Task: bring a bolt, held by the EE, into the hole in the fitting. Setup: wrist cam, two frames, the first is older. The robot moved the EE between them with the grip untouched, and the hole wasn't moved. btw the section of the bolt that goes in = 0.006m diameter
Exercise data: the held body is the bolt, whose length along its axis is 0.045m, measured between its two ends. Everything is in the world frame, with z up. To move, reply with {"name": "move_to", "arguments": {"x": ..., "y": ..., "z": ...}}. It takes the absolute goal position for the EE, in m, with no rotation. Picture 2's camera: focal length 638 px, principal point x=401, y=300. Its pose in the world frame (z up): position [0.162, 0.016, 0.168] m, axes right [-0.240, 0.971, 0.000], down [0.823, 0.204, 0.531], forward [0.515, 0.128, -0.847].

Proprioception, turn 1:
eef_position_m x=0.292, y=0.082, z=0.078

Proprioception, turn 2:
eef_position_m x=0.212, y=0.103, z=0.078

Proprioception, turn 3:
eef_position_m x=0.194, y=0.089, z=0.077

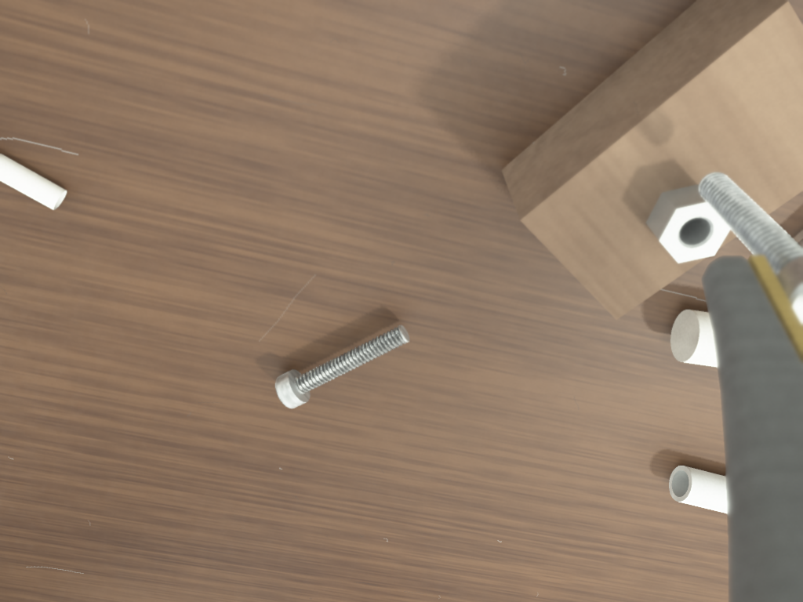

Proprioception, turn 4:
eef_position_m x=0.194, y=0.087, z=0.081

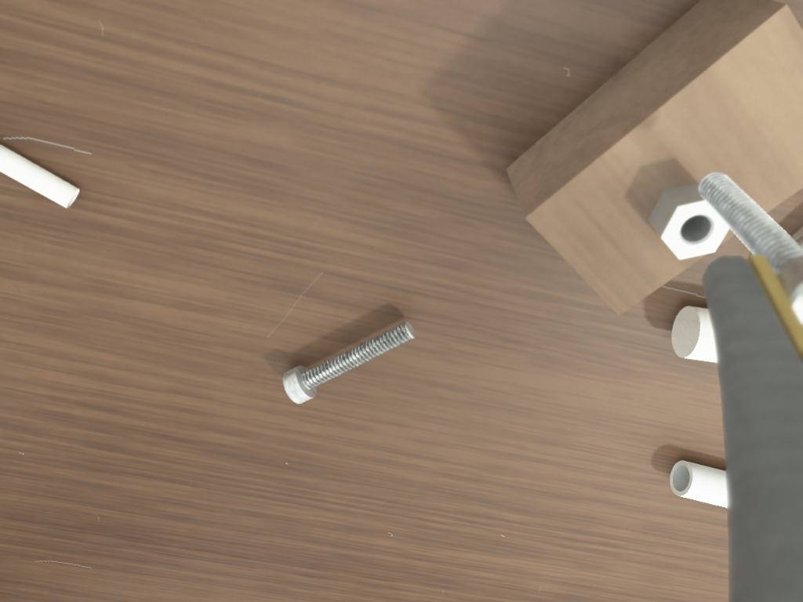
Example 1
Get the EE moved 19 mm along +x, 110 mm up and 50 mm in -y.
{"name": "move_to", "arguments": {"x": 0.213, "y": 0.037, "z": 0.191}}
